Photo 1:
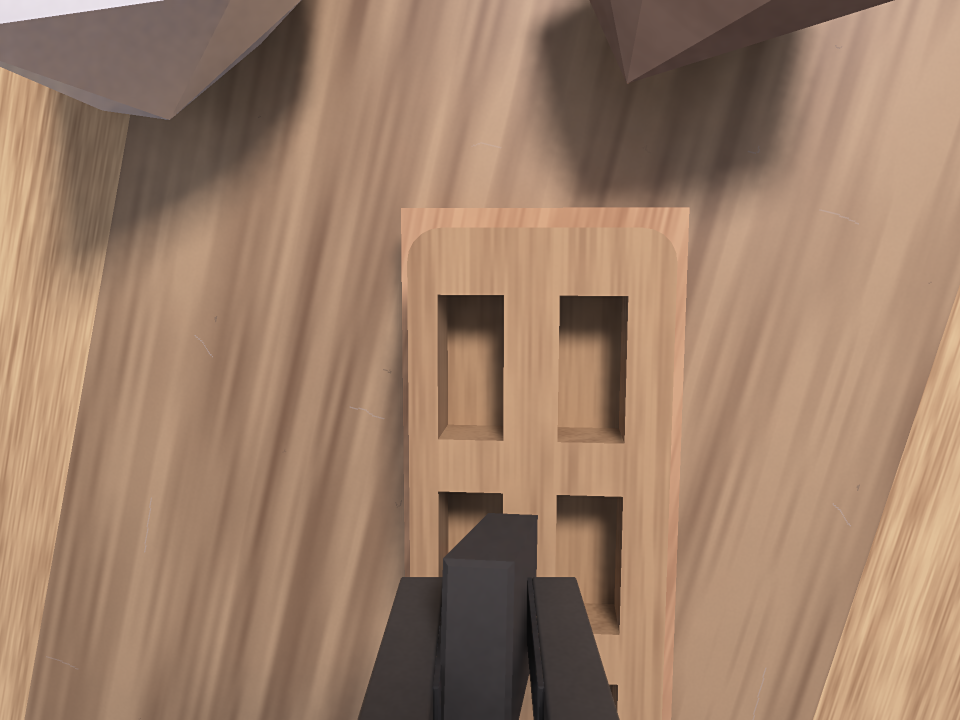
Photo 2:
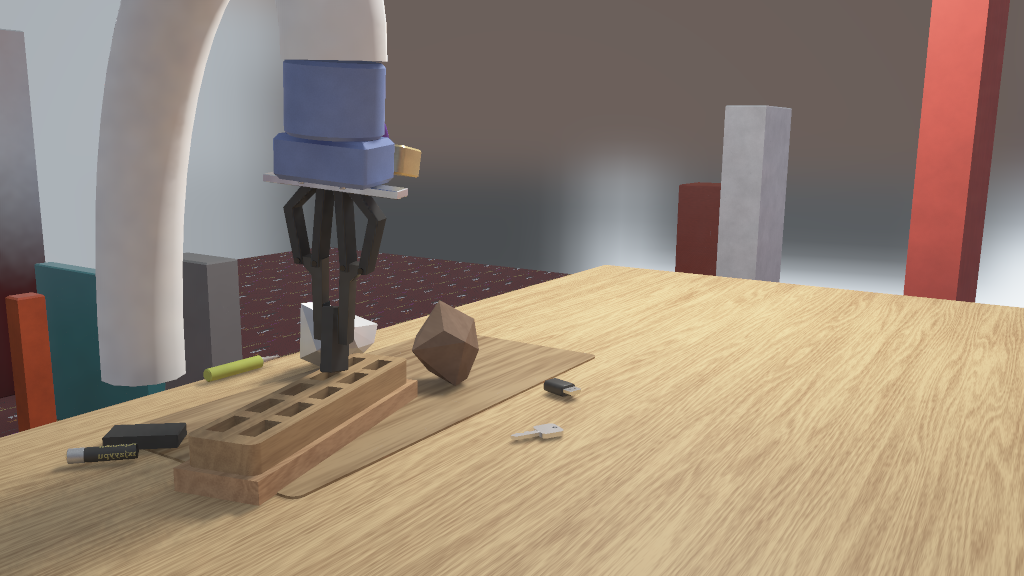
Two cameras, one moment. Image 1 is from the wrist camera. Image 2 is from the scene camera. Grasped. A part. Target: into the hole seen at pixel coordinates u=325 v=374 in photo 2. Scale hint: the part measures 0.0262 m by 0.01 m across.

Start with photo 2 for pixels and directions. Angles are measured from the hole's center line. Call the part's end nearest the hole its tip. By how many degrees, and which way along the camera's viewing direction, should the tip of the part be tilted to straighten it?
11° away from the camera
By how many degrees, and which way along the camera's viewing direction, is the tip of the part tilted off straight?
11° toward the camera
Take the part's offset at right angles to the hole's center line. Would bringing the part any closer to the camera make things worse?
Yes
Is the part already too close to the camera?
Yes
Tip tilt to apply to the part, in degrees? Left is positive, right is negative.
-4°
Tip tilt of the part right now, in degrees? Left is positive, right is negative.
+4°
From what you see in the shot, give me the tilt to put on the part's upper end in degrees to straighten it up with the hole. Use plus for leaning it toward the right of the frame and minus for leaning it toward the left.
-4°
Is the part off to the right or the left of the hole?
It's off to the right.
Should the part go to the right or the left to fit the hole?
It should go to the left.
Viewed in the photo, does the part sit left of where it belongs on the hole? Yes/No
No
